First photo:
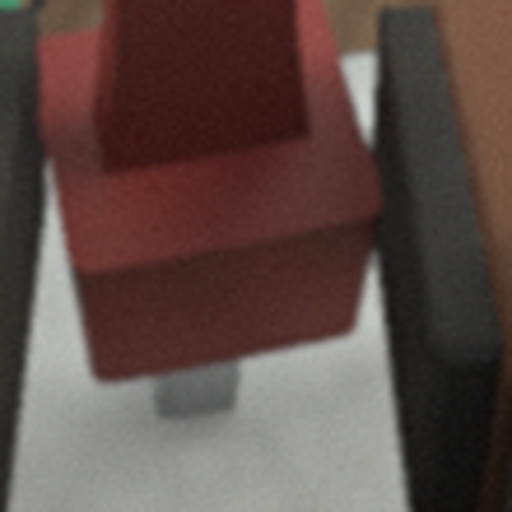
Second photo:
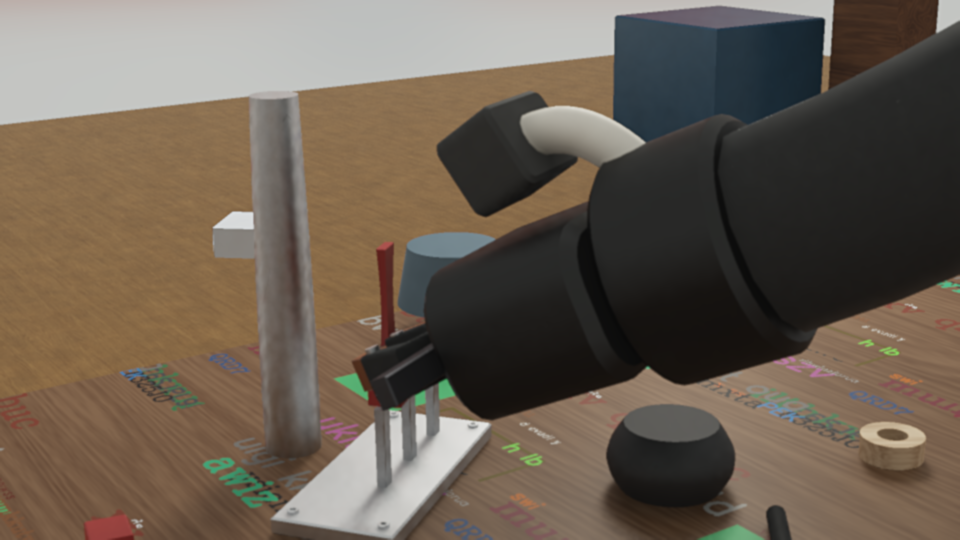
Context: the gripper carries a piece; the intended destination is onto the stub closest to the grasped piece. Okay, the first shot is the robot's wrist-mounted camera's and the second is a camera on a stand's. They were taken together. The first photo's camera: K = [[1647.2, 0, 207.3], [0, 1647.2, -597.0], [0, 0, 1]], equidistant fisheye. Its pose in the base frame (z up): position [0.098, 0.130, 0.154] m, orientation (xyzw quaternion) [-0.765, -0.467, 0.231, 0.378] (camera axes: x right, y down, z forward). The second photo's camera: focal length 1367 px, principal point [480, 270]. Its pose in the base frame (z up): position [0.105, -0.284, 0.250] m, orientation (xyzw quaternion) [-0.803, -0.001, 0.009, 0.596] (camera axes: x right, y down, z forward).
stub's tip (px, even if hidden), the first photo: [190, 229]
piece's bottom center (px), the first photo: [203, 261]
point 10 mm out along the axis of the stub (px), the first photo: [188, 147]
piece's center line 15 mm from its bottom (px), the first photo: [201, 131]
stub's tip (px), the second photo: [381, 407]
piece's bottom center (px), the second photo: [390, 400]
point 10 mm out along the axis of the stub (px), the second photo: [380, 380]
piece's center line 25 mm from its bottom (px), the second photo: [388, 330]
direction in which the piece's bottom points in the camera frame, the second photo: [0.01, 0.96, 0.29]
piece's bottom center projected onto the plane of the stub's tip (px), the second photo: [390, 408]
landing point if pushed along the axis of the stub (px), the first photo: [203, 283]

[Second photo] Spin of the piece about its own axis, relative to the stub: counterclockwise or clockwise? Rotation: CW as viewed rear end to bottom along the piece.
counterclockwise

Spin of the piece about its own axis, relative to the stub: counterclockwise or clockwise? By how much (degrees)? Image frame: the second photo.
4.1 deg counterclockwise

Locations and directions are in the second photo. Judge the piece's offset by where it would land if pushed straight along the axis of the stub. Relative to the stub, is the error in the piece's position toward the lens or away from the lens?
Toward the lens

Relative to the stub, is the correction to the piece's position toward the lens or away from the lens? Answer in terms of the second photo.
Away from the lens

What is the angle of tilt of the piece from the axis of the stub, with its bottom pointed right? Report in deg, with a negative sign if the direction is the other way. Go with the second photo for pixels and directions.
0.1

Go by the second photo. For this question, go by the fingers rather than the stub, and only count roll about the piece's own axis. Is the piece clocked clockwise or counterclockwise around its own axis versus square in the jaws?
counterclockwise

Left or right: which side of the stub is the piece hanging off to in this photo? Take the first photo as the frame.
right

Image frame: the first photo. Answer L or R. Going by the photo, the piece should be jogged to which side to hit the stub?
L
